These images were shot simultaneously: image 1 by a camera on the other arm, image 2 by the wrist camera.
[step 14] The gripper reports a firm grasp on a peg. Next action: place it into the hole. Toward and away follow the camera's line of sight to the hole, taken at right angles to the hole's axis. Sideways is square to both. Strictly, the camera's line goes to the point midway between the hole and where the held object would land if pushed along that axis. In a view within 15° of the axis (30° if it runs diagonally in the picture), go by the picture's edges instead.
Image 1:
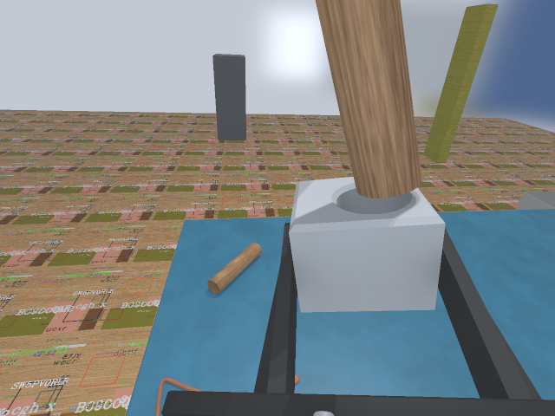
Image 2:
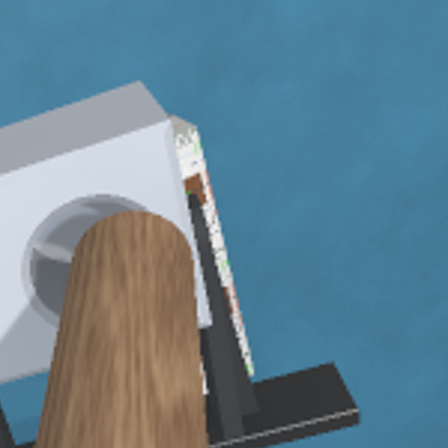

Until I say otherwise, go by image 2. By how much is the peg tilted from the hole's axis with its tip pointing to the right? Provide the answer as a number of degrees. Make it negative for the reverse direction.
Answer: 9.0
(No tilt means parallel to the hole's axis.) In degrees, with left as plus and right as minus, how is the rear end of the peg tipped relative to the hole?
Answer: +9.0°
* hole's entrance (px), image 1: (370, 195)
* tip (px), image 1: (387, 184)
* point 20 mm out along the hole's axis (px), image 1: (369, 149)
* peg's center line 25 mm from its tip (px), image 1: (377, 123)
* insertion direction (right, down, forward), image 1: [0.14, 0.89, 0.43]
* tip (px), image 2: (131, 268)
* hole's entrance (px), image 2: (95, 267)
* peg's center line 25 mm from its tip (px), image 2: (128, 316)
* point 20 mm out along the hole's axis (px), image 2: (107, 303)
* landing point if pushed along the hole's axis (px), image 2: (127, 260)
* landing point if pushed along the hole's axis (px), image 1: (387, 195)
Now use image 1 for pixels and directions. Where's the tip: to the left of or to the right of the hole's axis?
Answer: right
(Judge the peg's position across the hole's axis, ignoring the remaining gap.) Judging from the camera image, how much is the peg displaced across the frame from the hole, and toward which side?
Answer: 6.8 mm toward the right
